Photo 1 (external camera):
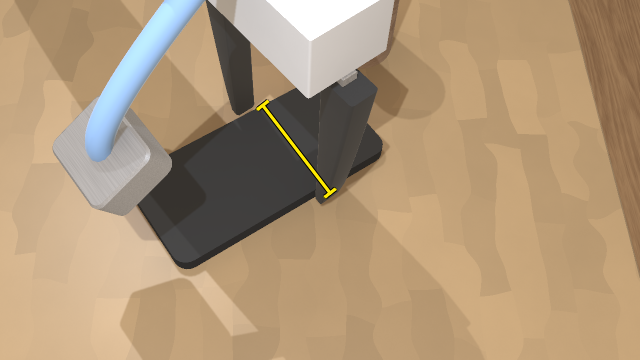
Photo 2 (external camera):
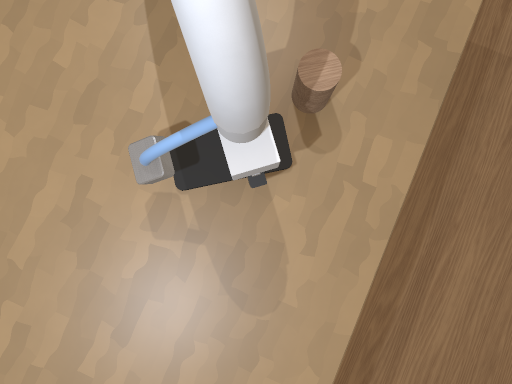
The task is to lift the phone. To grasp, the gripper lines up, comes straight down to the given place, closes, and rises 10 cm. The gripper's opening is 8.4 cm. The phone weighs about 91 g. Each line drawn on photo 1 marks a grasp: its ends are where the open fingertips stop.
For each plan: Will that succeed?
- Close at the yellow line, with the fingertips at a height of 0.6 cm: Yes
